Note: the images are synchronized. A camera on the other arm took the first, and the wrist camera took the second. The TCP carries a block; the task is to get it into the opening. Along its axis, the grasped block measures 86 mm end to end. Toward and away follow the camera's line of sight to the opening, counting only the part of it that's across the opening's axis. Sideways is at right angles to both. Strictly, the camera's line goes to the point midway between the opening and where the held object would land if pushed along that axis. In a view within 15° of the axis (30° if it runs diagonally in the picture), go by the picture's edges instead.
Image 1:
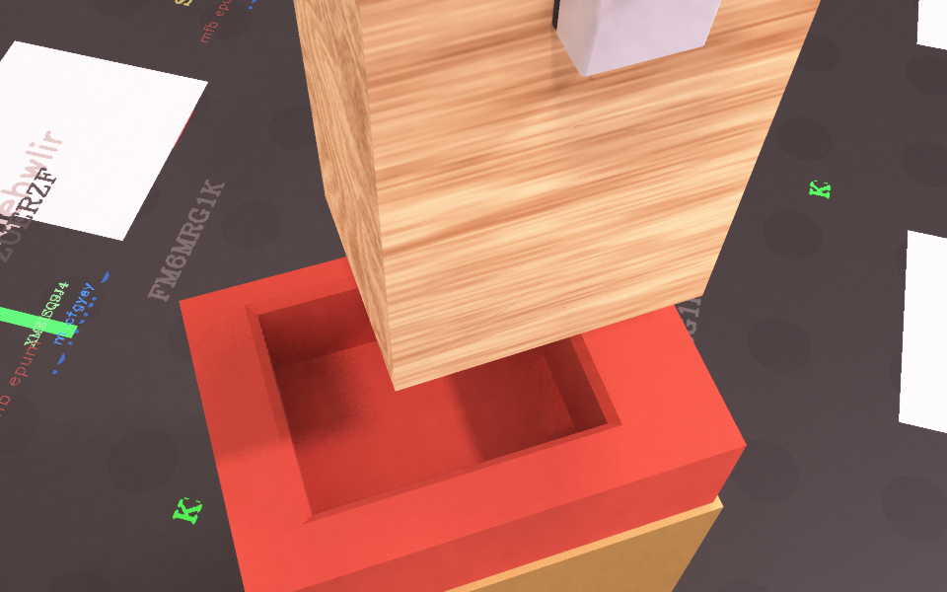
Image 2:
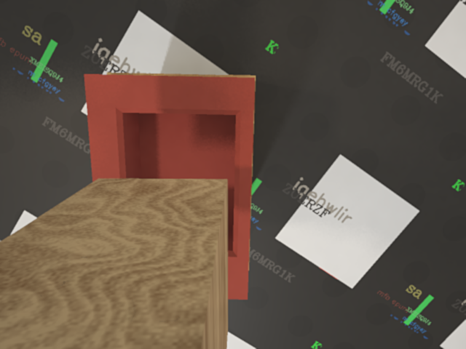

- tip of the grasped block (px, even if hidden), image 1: [508, 247]
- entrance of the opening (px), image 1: [427, 363]
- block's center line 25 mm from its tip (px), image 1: [517, 156]
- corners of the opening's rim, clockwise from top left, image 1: [256, 310], [527, 236], [609, 419], [310, 511]
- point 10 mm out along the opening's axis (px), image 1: [426, 338]
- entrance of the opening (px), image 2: [179, 186]
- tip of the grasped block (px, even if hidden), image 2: [167, 256]
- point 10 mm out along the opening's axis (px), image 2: [175, 193]
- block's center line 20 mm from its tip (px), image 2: [153, 288]
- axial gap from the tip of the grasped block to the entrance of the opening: 32.7 mm
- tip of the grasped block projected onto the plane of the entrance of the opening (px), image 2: [181, 221]
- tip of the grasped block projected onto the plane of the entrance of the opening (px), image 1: [501, 339]
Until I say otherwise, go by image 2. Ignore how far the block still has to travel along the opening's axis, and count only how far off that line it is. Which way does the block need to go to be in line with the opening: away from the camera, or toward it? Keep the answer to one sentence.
It needs to go toward the camera.
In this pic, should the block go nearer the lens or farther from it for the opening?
Nearer
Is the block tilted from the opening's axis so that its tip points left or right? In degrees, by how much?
1° right
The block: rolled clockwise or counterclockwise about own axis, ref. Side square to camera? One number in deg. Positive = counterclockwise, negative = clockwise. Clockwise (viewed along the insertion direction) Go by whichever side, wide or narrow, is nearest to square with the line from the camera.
+24
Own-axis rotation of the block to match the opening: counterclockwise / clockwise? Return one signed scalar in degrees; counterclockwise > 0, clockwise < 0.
-1
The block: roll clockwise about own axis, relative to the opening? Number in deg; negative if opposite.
-1
